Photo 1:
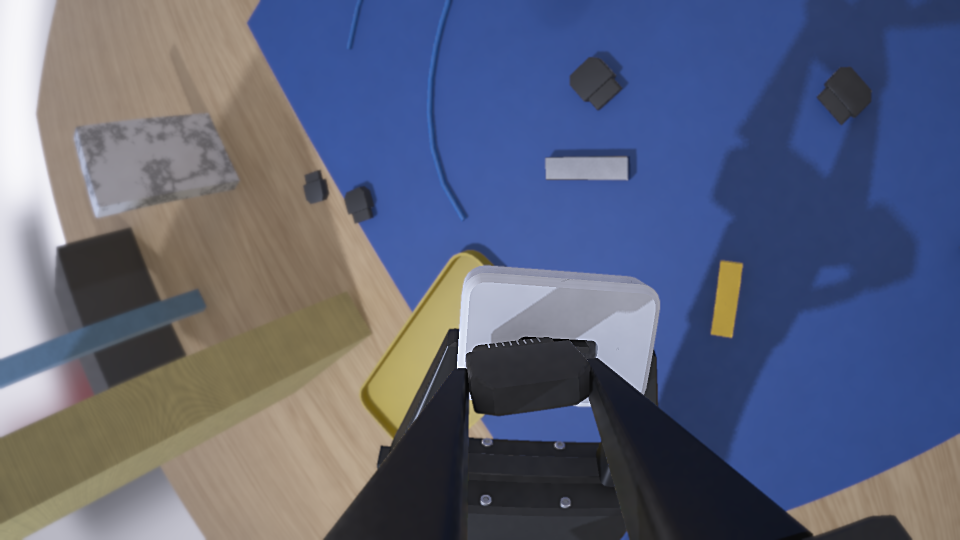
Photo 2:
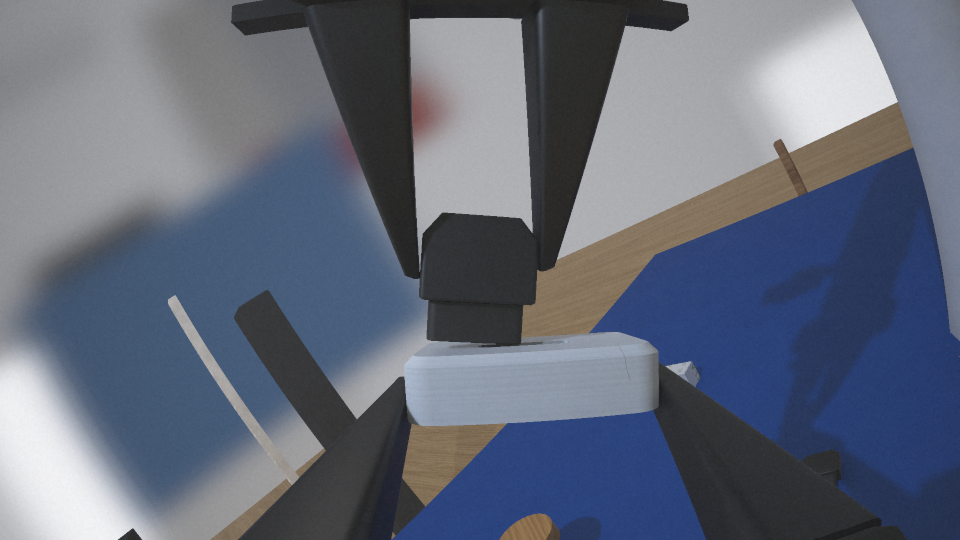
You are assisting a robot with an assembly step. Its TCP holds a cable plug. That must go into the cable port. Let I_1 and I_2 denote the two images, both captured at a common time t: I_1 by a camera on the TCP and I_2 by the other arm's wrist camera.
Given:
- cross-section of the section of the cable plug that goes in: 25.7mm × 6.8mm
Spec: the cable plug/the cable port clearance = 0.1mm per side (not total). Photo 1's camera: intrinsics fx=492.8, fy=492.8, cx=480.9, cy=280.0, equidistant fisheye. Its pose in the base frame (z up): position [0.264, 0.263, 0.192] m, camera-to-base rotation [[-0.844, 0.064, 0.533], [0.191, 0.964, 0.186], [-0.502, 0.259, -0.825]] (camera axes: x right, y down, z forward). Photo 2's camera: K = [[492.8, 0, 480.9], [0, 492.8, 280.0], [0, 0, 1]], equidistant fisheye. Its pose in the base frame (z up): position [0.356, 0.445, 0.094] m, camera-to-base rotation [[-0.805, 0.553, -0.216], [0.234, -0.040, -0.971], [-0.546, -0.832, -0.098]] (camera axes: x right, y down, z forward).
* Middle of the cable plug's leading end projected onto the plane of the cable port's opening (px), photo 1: (513, 349)
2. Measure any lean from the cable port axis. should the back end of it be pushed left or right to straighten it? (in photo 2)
left
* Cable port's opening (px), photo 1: (557, 349)
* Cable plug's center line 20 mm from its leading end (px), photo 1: (526, 375)
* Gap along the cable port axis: 1 mm
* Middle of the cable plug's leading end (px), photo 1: (513, 351)
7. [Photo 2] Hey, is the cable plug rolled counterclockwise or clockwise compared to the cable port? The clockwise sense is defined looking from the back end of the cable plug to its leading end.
Counterclockwise
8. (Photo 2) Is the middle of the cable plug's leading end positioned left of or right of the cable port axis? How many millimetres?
14 mm left
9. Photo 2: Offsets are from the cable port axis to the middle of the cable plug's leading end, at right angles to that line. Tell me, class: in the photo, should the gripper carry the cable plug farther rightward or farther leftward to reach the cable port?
It should carry it farther rightward.
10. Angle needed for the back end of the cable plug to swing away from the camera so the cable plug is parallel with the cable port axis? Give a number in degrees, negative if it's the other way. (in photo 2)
0
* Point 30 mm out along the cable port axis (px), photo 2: (519, 234)
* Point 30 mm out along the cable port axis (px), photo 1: (575, 387)
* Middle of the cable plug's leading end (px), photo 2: (473, 341)
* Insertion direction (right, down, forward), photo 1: [0.00, -0.19, 0.98]
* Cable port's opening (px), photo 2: (525, 343)
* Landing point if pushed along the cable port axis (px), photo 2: (474, 347)
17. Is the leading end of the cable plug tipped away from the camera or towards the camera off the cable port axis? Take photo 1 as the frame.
Towards
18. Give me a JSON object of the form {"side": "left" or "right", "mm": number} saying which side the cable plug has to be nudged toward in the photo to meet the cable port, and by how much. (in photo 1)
{"side": "right", "mm": 13}
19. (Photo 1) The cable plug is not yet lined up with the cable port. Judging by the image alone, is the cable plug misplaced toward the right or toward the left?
Toward the left
